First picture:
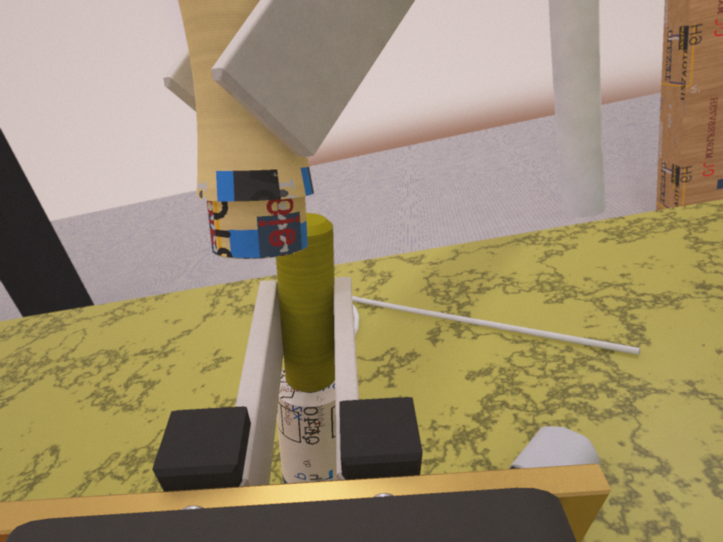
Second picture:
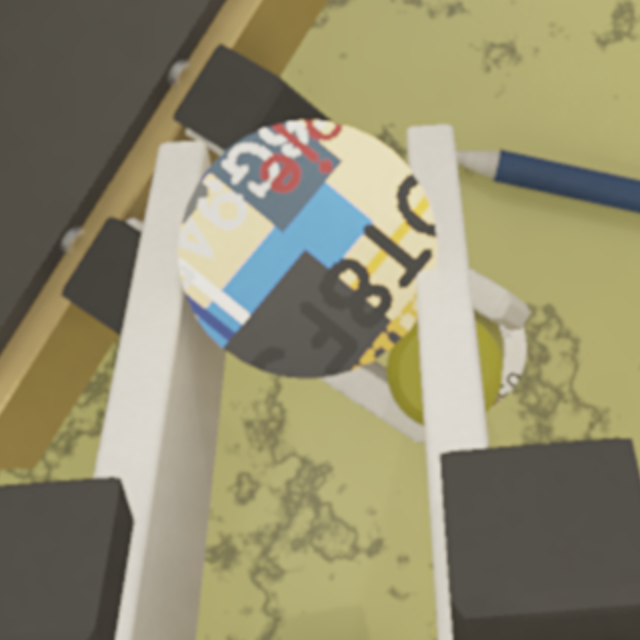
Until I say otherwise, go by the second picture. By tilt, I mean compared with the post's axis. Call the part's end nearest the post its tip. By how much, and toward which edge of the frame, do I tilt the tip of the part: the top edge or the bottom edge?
4° toward the bottom edge

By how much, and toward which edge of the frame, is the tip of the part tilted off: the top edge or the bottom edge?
4° toward the top edge

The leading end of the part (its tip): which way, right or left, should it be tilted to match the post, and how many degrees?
Right, 8°

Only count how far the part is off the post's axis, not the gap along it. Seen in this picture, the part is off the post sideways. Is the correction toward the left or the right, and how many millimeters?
Toward the right, 18 mm

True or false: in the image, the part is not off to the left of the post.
False

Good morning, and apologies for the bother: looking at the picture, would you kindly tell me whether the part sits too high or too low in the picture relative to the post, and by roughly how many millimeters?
Too high, by 20 mm

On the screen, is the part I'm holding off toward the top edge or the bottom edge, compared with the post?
top

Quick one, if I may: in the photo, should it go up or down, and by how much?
Down, 20 mm
